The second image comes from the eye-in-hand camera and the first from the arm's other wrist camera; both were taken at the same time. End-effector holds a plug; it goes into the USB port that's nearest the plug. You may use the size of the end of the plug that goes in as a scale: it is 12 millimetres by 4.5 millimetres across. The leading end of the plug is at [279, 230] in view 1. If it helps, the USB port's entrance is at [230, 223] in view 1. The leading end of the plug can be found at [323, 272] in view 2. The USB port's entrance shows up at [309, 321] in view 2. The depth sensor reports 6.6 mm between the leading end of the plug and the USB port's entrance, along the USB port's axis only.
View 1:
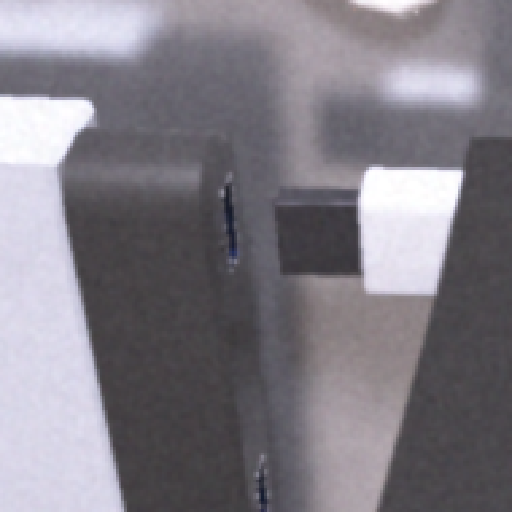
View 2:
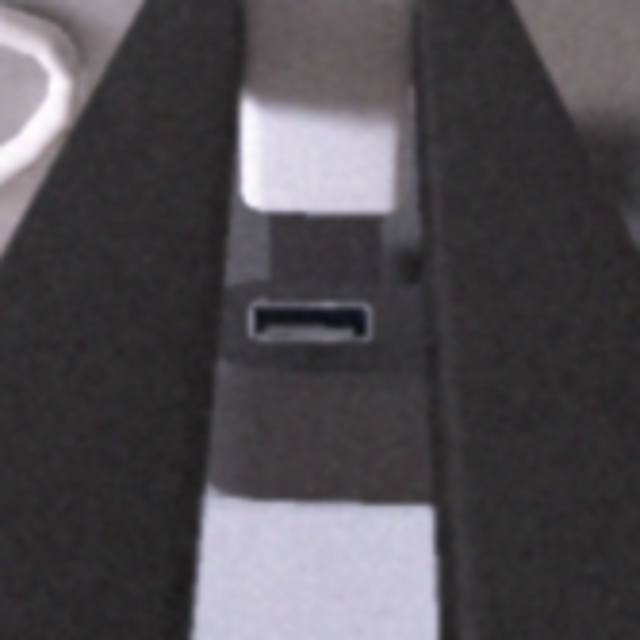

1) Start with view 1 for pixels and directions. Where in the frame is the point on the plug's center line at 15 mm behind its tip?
[387, 233]
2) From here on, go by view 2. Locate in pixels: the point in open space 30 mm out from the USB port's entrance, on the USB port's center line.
[315, 101]
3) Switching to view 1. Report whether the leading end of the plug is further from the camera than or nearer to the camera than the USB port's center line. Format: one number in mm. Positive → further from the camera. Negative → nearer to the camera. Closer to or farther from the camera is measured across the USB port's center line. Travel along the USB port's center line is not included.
1
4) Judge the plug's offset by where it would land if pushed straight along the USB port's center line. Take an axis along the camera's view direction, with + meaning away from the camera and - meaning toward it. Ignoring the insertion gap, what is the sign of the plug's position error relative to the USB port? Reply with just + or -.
+
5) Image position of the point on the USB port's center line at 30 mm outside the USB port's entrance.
[446, 232]
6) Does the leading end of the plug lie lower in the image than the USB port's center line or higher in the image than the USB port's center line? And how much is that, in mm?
1 mm lower
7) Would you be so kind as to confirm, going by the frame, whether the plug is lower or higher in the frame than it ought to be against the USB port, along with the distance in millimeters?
Lower, 1 mm
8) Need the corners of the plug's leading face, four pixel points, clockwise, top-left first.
[278, 185], [286, 257], [280, 275], [273, 202]
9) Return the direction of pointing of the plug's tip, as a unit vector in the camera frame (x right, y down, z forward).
[-1.00, -0.02, 0.01]
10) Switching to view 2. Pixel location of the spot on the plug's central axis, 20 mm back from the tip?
[327, 122]
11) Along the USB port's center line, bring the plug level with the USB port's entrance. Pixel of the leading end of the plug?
[322, 317]
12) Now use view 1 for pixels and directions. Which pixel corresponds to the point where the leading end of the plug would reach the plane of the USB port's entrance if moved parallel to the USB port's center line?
[232, 229]
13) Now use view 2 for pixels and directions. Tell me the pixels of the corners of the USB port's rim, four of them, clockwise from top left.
[253, 304], [367, 307], [367, 339], [251, 336]
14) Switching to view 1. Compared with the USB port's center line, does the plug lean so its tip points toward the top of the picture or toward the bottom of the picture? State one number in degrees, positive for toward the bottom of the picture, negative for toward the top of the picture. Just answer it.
1
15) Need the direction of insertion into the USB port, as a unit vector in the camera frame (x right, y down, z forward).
[-1.00, -0.04, 0.02]
